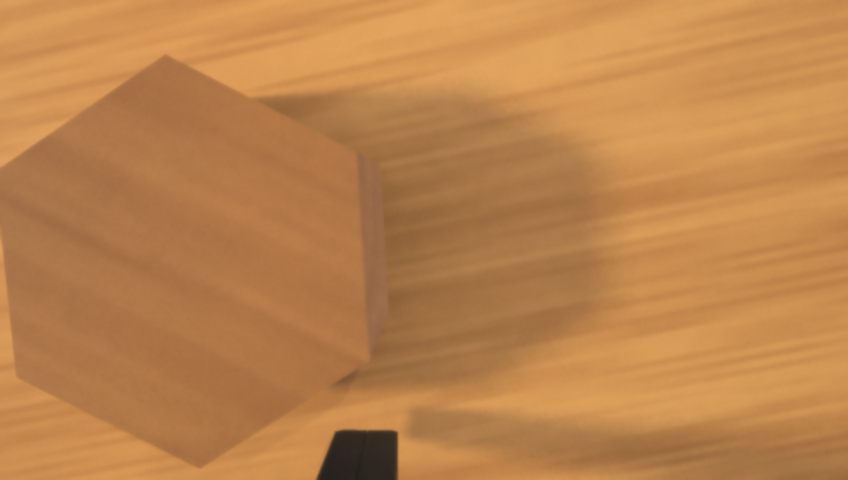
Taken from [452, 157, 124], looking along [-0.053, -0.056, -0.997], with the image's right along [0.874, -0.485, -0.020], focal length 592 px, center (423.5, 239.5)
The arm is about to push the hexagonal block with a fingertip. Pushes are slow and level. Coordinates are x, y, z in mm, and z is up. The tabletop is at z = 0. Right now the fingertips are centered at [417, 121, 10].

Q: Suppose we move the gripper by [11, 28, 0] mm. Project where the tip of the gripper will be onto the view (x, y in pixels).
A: [347, 290]

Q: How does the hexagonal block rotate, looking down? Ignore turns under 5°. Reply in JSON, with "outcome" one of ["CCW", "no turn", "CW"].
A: {"outcome": "CCW"}

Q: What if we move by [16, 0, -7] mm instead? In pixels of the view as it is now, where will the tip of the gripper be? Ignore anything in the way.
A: [439, 389]
